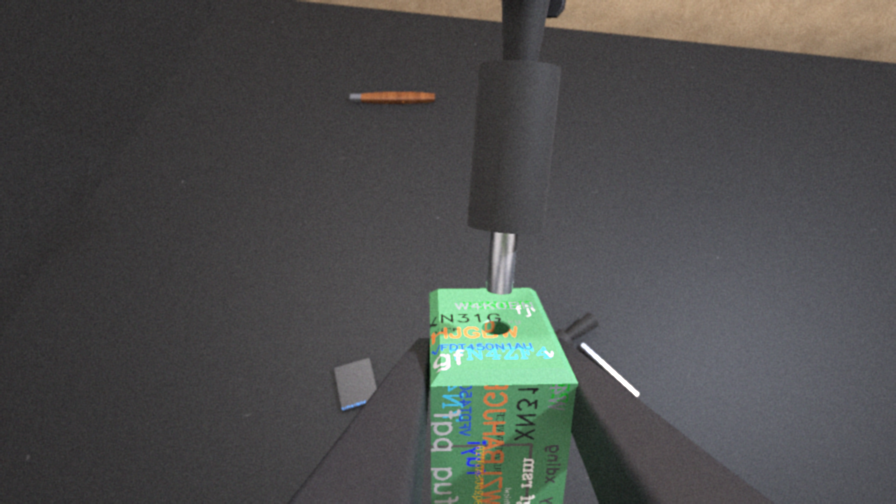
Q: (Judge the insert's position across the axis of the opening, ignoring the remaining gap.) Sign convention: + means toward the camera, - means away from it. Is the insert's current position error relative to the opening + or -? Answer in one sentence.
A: The error is +.
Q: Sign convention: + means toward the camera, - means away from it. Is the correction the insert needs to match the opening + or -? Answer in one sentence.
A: The correction is -.
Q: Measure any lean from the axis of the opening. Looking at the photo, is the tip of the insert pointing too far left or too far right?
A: It's pointing too far left.
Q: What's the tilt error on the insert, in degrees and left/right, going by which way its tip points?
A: 2.2° left
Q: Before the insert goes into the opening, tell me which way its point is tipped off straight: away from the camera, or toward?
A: Toward
